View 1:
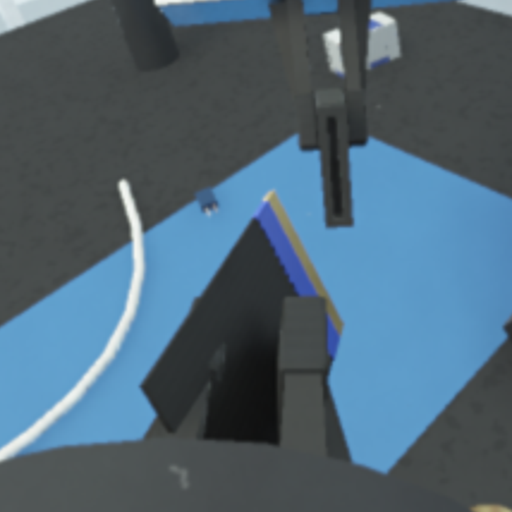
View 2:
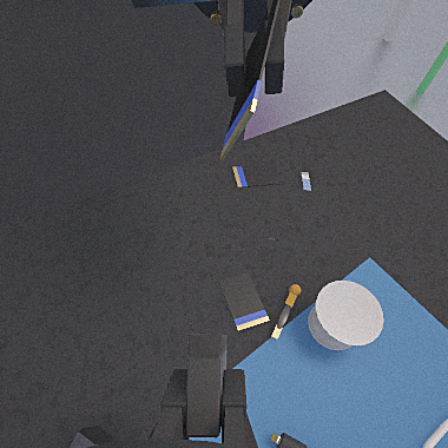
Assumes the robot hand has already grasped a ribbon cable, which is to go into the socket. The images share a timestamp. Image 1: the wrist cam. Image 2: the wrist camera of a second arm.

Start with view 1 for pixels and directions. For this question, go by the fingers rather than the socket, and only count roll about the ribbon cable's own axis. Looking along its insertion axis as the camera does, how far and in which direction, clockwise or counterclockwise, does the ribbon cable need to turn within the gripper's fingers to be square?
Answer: It needs to turn 27° clockwise in the fingers.
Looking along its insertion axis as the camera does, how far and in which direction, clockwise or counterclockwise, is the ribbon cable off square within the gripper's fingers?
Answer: It's 27° counterclockwise off square in the fingers.
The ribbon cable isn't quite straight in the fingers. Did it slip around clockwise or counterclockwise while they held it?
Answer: It slipped around counterclockwise, 27 degrees.
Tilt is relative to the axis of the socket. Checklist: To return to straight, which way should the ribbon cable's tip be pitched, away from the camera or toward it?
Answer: The tip should be pitched 2° away from the camera.
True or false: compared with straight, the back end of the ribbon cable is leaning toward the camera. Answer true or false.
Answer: false
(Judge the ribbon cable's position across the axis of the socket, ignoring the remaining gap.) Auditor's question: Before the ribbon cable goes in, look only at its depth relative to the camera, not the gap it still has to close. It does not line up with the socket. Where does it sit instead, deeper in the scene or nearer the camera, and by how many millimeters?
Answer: Nearer the camera, 4.8 mm
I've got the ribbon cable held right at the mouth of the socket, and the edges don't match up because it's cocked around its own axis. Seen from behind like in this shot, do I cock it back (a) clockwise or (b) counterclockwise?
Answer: a
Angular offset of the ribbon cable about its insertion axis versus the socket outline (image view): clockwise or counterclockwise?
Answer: counterclockwise
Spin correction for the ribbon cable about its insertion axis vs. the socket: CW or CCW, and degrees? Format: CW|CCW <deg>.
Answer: CW 22
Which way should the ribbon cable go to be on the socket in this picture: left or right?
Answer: right
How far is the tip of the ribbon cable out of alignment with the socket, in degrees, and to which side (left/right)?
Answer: 12 degrees, right
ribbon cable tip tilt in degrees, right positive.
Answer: 12
